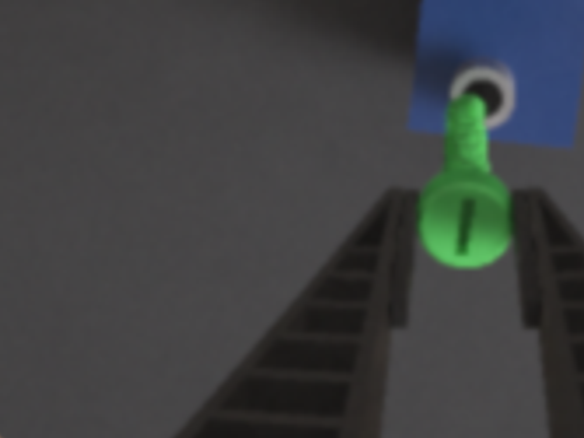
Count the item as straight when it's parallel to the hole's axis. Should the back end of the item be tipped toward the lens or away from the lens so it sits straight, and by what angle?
Toward the lens, 3°

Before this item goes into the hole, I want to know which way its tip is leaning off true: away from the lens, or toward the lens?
Toward the lens

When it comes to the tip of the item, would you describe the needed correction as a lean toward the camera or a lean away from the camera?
Away

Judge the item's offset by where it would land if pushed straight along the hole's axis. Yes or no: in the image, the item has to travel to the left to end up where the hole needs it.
No

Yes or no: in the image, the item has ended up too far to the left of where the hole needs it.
Yes

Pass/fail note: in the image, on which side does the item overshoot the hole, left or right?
Left

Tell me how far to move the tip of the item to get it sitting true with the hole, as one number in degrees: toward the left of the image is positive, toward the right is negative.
-2°

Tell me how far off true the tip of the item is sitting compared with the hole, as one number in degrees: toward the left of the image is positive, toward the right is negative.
2°
